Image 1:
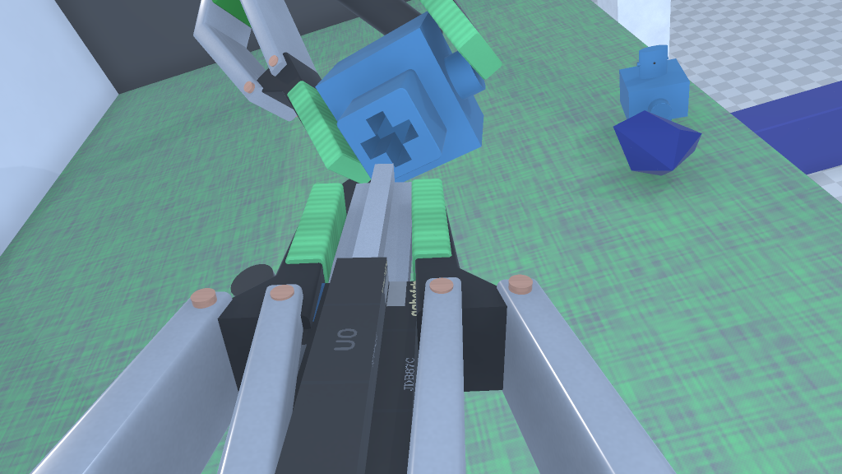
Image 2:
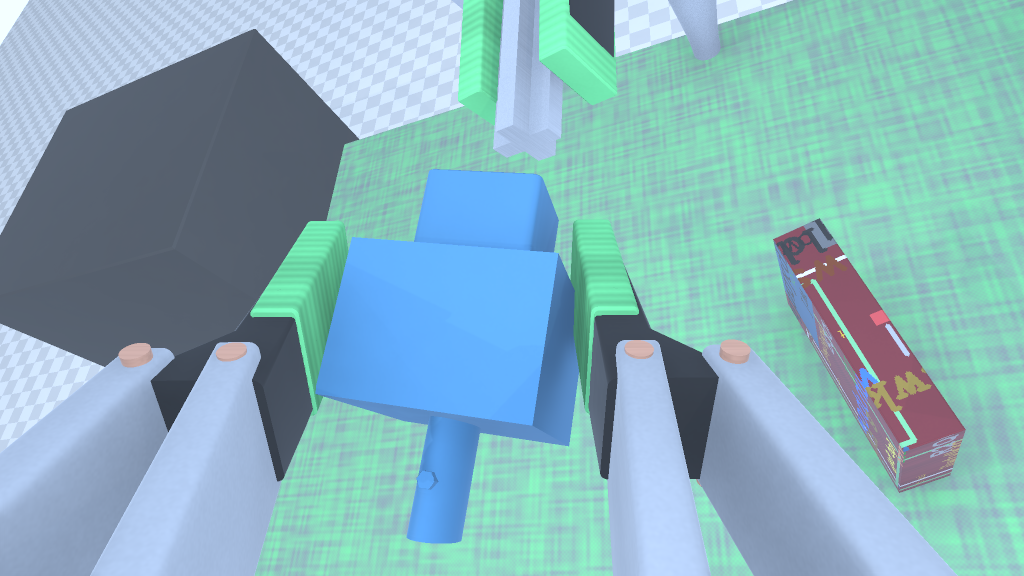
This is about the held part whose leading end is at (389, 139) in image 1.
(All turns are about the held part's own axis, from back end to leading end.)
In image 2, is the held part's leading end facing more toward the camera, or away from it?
Away

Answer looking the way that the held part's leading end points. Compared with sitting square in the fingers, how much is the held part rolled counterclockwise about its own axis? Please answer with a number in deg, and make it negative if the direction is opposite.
13

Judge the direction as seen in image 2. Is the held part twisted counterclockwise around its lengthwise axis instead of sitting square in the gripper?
Yes
